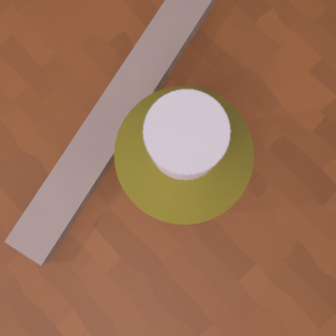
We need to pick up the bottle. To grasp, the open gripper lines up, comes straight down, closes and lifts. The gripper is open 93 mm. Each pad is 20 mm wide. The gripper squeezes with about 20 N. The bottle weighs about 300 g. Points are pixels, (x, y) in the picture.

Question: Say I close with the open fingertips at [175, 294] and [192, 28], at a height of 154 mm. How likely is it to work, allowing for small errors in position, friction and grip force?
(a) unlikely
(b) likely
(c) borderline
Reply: b
